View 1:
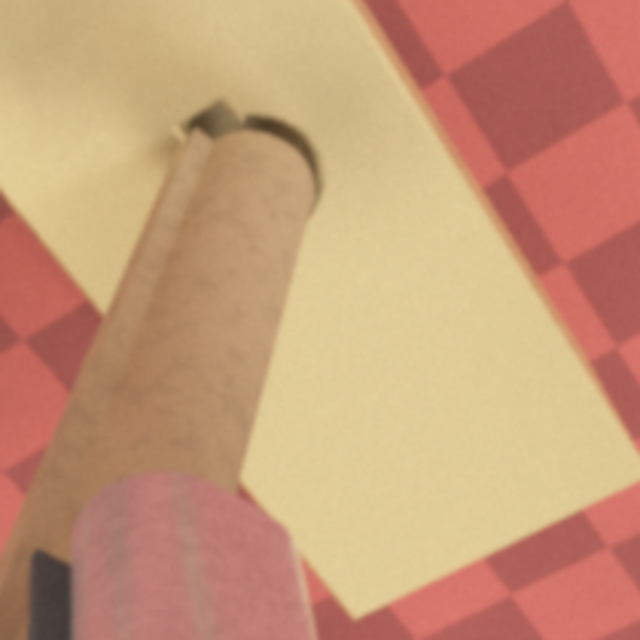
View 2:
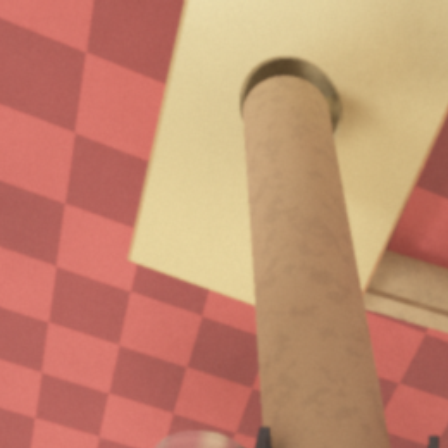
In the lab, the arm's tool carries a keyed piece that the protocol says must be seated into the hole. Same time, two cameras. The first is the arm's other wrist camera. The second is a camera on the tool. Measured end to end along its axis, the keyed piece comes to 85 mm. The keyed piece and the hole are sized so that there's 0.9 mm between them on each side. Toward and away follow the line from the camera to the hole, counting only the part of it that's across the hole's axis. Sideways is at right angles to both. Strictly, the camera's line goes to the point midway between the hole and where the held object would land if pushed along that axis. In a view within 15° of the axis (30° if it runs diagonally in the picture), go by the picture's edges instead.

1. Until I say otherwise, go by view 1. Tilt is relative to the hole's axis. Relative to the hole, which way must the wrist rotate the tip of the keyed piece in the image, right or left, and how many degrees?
Left, 15 degrees
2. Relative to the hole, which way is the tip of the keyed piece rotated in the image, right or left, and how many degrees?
Right, 15 degrees
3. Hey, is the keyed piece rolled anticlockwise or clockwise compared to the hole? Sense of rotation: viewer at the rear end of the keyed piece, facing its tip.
anticlockwise
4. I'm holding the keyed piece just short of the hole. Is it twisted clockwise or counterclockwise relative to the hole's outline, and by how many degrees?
Counterclockwise, 20 degrees.
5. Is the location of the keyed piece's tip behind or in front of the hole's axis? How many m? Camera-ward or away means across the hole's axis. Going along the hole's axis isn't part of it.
in front, 0.0005 m
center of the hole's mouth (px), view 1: (248, 183)
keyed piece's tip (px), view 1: (251, 187)
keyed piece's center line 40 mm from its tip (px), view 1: (168, 436)
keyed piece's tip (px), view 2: (286, 116)
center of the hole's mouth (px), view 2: (291, 109)
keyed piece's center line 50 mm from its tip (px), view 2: (317, 369)
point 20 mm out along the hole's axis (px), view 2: (269, 167)
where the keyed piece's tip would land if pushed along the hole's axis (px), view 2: (288, 111)
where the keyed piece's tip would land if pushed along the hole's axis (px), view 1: (249, 178)
